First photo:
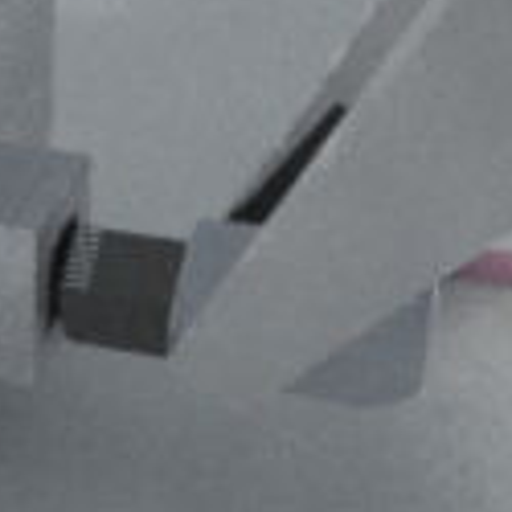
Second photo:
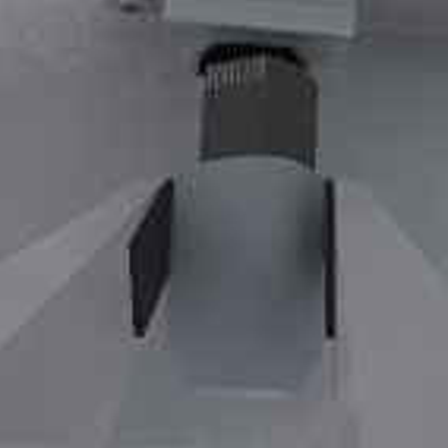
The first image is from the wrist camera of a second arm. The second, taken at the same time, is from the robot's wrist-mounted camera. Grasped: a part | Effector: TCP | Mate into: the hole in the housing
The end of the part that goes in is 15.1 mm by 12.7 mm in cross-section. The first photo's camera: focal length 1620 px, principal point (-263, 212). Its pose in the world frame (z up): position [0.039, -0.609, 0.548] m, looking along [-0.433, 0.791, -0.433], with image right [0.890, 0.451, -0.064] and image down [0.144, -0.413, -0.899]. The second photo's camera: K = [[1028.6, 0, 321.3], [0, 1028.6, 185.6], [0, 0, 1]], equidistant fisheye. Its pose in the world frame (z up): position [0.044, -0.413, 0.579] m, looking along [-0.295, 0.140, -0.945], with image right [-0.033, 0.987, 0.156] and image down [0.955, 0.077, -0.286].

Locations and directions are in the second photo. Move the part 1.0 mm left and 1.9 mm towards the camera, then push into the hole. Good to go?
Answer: Not yet. Twist the part 34 deg clockwise, as seen from its rear end. Then make that move, and push it straight in.
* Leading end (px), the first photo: (73, 276)
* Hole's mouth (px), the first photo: (64, 268)
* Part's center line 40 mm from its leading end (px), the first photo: (359, 323)
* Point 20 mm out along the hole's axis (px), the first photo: (202, 290)
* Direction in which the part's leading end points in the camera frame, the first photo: [-0.89, -0.14, 0.43]
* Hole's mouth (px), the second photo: (250, 62)
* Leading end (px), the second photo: (256, 74)
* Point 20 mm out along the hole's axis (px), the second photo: (243, 187)
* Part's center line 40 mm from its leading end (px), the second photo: (243, 332)
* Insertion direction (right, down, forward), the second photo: [0.03, -0.96, 0.29]
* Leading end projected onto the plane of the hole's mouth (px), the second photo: (257, 67)
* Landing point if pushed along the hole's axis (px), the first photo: (66, 275)
